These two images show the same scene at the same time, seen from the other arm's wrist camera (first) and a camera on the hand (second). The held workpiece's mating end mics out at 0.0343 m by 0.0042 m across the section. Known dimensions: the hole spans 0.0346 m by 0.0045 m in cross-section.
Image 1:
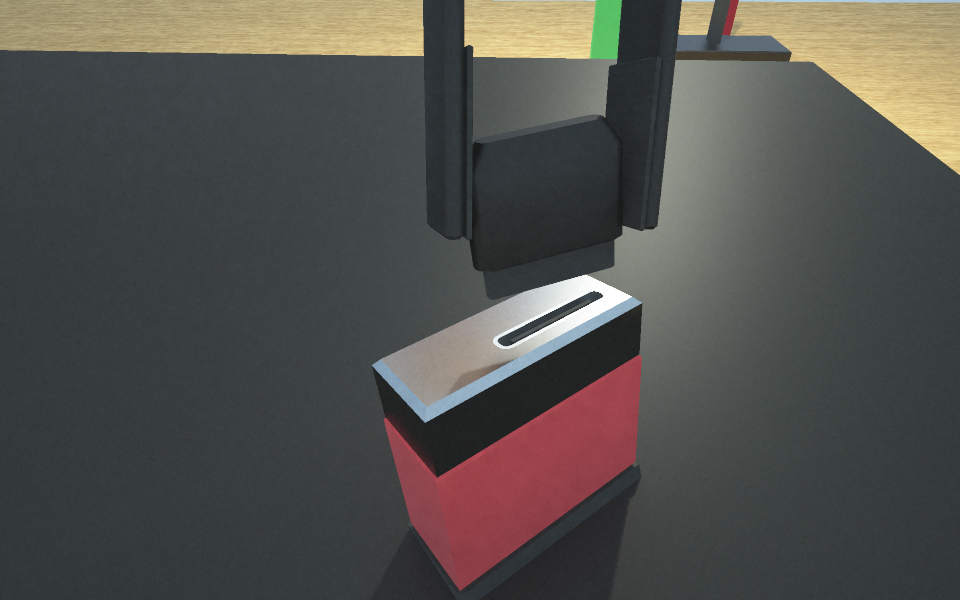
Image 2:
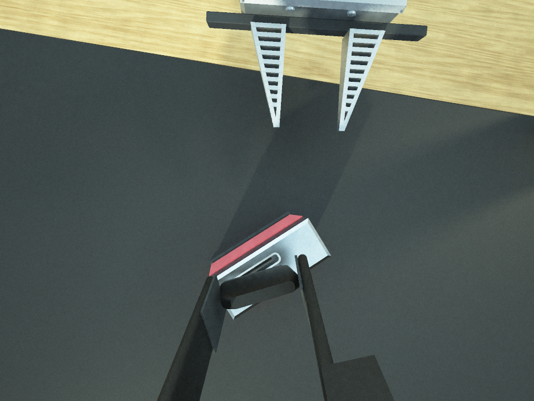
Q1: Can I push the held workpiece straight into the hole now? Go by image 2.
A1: Not yet. Roll the held workpiece 17.3° counterclockwise, as seen from its back end. Then slide it straight in.
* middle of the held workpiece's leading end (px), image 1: [551, 280]
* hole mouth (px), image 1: [552, 317]
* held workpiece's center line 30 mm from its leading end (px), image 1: [542, 162]
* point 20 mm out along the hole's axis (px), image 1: [549, 248]
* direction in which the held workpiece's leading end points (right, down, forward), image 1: [0.13, 0.86, 0.49]
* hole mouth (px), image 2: [252, 272]
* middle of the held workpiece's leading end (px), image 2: [254, 276]
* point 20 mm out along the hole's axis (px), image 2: [255, 279]
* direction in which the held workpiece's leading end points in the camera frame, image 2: [-0.14, -0.01, 0.99]
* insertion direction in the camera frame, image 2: [-0.12, 0.02, 0.99]
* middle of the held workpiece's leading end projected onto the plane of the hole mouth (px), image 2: [252, 272]
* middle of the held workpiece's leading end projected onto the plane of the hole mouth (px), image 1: [553, 317]

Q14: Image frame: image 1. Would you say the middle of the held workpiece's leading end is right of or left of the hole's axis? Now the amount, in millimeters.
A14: right, 0.1 mm
